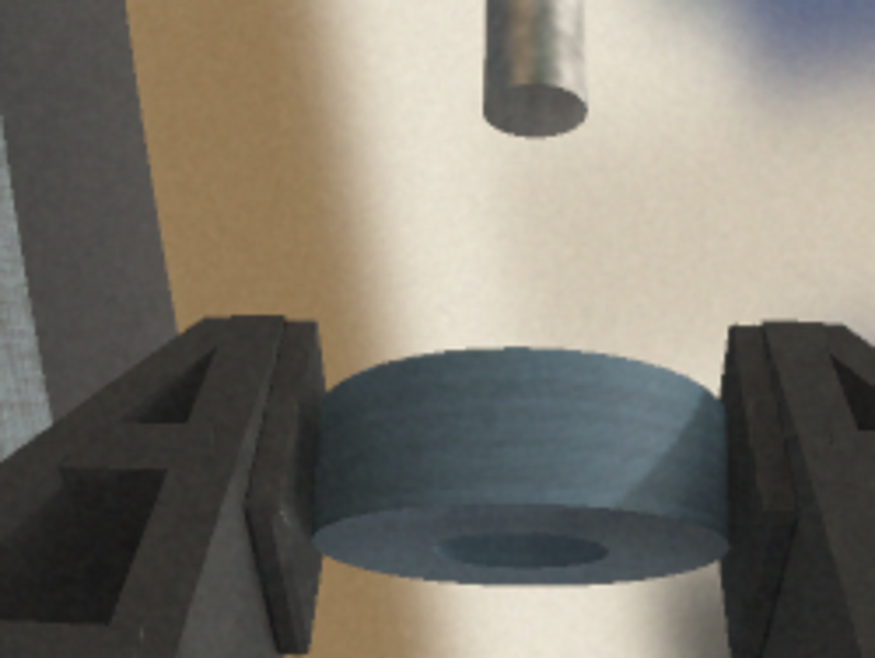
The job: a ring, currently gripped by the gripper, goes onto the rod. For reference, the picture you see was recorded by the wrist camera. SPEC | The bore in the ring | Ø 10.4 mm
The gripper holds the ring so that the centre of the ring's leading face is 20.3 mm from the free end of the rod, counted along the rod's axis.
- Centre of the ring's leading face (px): (522, 416)
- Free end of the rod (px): (534, 111)
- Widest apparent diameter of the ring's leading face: 405 px
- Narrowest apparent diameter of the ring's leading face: 123 px
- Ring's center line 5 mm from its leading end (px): (521, 497)
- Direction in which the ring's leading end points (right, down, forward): [0.02, -0.96, 0.29]
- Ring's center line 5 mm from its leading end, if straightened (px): (521, 497)
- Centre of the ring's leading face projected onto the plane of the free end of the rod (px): (525, 123)
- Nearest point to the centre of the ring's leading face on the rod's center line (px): (533, 409)

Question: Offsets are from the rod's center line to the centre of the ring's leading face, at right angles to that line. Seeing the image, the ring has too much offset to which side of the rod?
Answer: The left

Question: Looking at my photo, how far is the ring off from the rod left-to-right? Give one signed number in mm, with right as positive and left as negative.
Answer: -0.6 mm

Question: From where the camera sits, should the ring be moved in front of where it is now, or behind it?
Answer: in front

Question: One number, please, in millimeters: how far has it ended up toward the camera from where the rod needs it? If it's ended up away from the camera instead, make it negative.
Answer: -1.5 mm

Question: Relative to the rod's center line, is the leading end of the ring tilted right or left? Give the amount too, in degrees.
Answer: 0 deg
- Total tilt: 0 deg
